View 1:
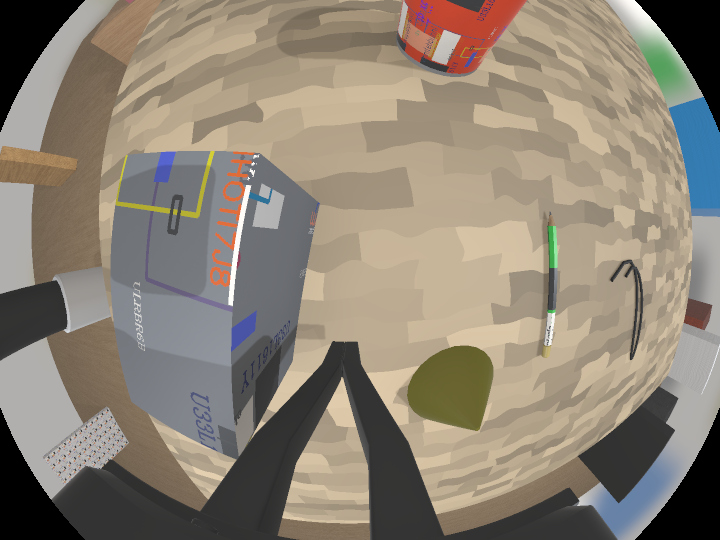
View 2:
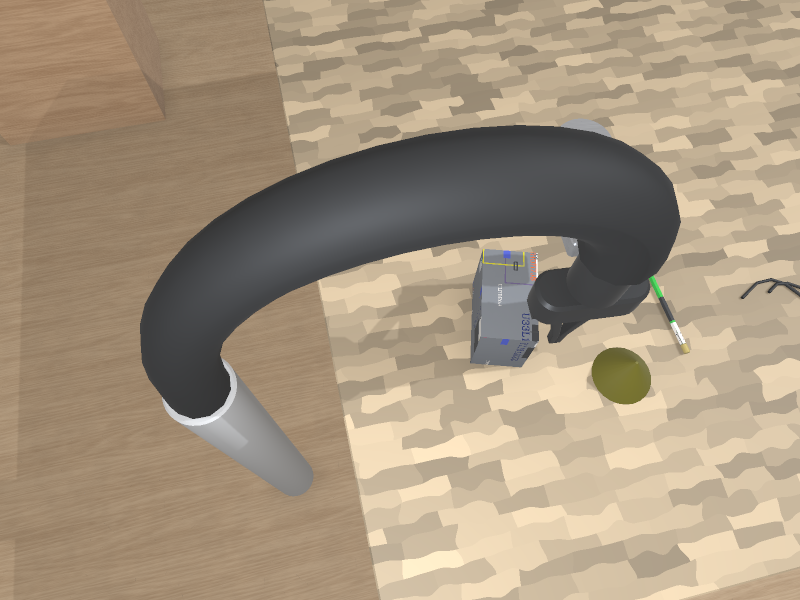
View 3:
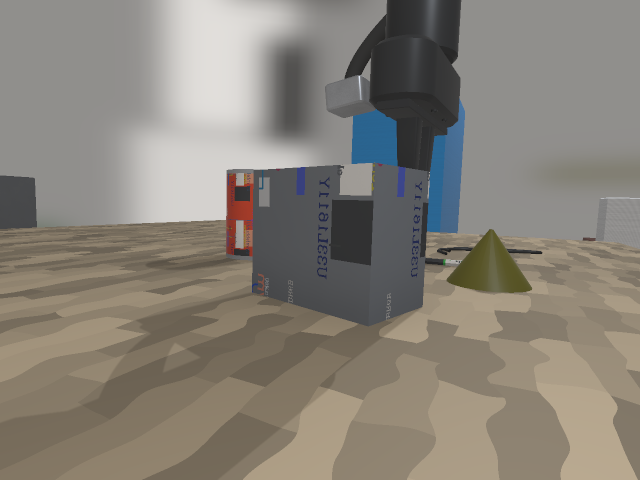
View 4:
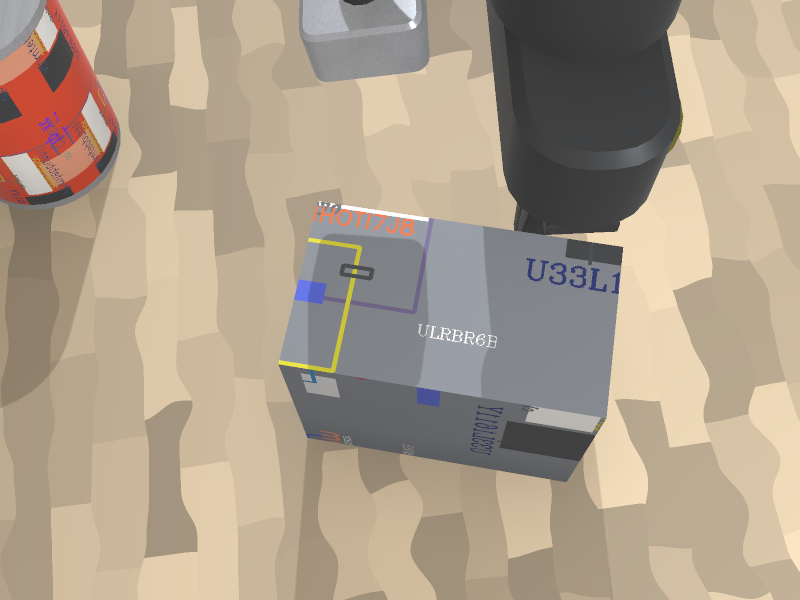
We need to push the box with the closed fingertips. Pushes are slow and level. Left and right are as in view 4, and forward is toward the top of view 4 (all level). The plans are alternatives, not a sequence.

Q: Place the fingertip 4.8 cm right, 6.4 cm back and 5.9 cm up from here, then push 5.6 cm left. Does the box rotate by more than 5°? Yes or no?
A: No

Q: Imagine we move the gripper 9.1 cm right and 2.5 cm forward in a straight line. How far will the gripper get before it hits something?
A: All the way
